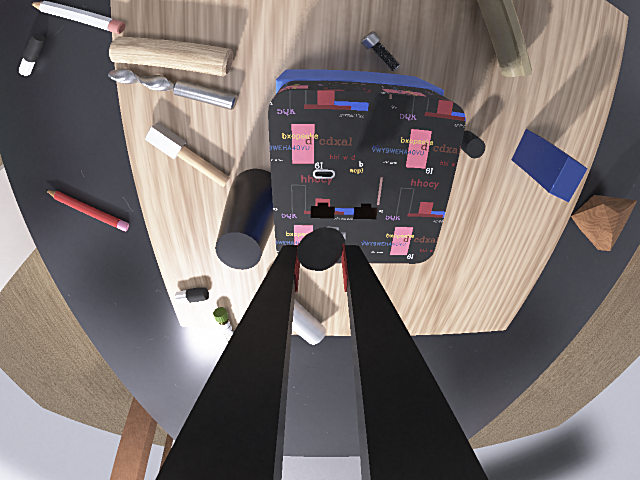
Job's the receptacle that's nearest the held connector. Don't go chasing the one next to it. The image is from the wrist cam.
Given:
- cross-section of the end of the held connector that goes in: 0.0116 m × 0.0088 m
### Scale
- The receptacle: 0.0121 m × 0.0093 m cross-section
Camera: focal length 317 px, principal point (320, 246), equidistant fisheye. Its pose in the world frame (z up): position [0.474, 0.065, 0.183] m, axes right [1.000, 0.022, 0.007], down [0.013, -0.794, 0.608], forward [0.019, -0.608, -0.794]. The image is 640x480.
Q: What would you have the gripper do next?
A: Swing the held connector's back end 10° right and 29° to the far side, pivoting on its leading end. Move the held connector 0.42 cm left and 0.29 cm to the near side. Then slide it straight in.
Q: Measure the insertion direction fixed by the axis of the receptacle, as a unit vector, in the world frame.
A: [0.00, 0.00, -1.00]
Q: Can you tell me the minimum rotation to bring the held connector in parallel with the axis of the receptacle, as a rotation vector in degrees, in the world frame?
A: [27, 13, 0]
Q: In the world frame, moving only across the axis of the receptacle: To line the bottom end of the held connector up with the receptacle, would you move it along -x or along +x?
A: -x
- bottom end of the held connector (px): (332, 238)
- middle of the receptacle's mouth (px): (322, 212)
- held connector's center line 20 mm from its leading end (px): (324, 245)
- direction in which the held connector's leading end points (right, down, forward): [0.19, -0.16, 0.97]
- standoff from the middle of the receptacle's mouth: 1.90 cm
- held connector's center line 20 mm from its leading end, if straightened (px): (334, 267)
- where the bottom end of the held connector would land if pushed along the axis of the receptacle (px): (331, 216)
